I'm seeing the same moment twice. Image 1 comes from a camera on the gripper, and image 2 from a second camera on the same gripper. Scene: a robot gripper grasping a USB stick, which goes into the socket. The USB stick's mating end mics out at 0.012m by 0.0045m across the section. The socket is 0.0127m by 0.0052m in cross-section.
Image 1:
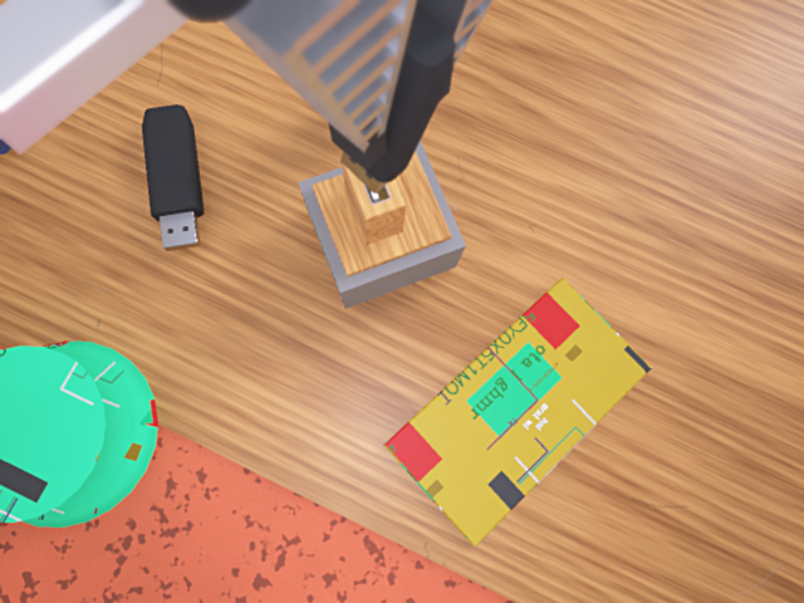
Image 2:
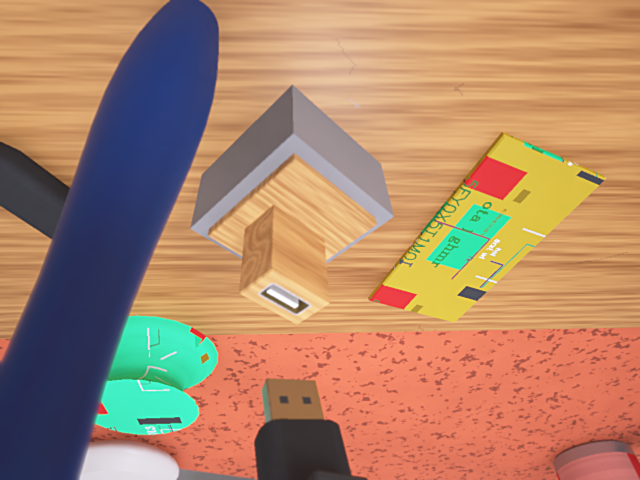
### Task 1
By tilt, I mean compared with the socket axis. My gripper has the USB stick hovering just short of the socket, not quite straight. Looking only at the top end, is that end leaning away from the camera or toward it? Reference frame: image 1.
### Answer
Away from the camera.
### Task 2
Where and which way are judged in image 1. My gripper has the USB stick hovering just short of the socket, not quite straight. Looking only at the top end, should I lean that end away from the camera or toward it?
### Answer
Toward the camera.
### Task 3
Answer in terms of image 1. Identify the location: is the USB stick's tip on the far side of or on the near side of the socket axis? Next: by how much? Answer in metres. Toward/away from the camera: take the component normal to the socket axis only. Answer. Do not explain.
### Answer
0.006 m to the near side
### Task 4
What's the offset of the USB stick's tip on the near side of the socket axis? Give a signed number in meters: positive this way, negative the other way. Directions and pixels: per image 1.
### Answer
+0.006
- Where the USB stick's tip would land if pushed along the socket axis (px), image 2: [288, 315]
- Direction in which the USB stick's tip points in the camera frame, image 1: [-0.21, 0.24, 0.95]
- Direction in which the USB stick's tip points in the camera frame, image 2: [-0.20, -0.60, 0.77]
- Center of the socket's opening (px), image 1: [373, 181]
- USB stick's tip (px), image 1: [363, 172]
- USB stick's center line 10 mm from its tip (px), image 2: [295, 423]
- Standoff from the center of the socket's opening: 0.020 m
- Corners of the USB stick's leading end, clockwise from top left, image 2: [266, 377], [316, 379], [310, 391], [260, 389]
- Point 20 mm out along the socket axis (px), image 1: [372, 148]
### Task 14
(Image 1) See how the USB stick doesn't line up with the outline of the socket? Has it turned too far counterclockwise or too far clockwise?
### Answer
counterclockwise
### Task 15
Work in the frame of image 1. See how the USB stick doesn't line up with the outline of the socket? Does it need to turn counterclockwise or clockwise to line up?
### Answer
clockwise
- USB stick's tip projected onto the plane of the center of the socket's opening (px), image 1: [365, 202]
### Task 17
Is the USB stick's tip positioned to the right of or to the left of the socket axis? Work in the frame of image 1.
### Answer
Left
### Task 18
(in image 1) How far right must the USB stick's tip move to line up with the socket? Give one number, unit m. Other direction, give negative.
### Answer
+0.002
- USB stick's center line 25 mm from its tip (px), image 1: [381, 118]
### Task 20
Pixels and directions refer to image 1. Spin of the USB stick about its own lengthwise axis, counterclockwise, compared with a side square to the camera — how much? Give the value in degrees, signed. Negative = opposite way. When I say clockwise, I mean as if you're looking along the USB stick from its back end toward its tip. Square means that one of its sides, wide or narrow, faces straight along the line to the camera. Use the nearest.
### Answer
-27
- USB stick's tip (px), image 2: [288, 384]
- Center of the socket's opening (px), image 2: [285, 299]
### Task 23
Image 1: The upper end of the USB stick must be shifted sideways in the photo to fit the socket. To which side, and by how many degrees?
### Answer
Left, 10°
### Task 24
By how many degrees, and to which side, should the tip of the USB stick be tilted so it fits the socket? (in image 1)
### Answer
10° to the right
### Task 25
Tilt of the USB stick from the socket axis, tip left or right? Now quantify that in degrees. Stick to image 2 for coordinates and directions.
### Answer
8° left
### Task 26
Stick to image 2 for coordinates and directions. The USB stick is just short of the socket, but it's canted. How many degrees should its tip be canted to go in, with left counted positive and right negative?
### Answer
-8°
